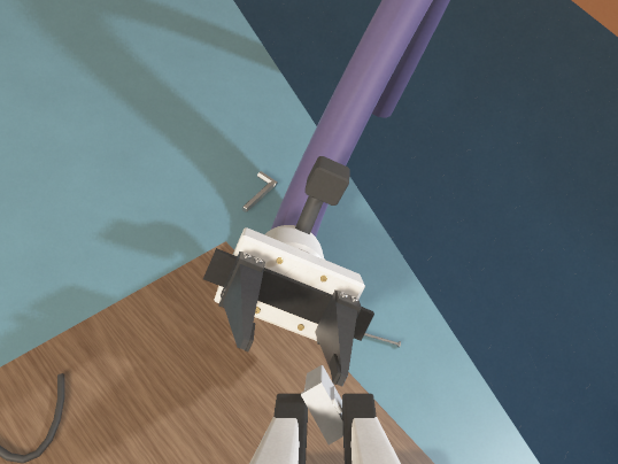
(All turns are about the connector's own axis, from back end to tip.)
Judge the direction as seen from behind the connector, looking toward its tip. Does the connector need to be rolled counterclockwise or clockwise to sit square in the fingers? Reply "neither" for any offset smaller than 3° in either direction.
Clockwise
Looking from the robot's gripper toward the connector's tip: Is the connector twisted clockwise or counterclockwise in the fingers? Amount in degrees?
29.6° counterclockwise
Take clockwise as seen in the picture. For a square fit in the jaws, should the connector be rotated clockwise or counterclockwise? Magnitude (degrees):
29.6° clockwise
